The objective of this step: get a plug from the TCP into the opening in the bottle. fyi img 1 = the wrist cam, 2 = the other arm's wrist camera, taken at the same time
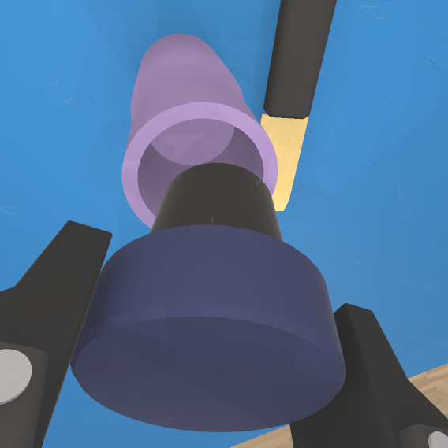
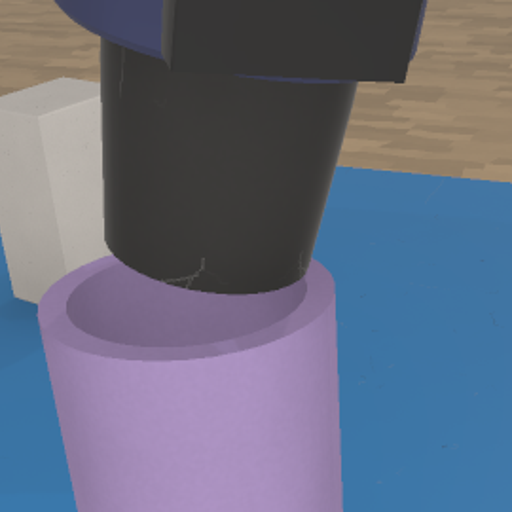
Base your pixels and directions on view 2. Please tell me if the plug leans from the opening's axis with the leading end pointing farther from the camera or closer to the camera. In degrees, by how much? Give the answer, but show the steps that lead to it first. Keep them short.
If it were straight, the plug would be seen about 69° from end-on
It's seen about 66° from end-on
Its rear end leans 69 - 66 = 3° closer to the camera, so its leading end points farther from the camera
Answer: 3° farther

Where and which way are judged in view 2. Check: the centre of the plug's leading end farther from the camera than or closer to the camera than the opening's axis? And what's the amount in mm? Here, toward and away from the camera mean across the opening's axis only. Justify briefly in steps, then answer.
View 2: leading end at (208, 246), opening at (186, 293)
View 1: leading end at (218, 208), opening at (202, 180)
Let g be the gap along the axis, d the offset away from view 2's camera, and s the offset to the right in view 2
s ≈ 3.3 mm
In view 2 it looks 5.6 mm out along the axis: 0.92 g + 0.39 d = 5.6
In view 1 it looks 2.4 mm across the axis (right is positive): 0.76 d - 0.64 s = 2.4
Solving: g = 3.6 mm, d = 5.9 mm
Answer: 5.9 mm farther

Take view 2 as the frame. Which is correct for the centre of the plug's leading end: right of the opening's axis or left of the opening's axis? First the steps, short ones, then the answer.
Leading end at (208, 246), opening at (186, 293)
Gap along the axis ≈ 3.6 mm
Pushed straight in, it lands at (210, 272)
Its miss has a component of 26.2 px right
Scale that way ≈ 7.91 px/mm
Offset = 26.2 / 7.91 = 3.3 mm
Answer: Right
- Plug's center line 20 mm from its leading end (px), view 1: (214, 274)
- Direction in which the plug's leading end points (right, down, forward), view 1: [0.03, -0.67, 0.75]
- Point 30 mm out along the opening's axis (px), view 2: (155, 32)
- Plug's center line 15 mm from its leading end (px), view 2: (222, 127)
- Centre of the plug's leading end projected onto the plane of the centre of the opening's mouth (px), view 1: (216, 201)

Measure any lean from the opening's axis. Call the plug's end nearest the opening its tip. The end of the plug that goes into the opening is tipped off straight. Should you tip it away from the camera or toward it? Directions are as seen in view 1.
away
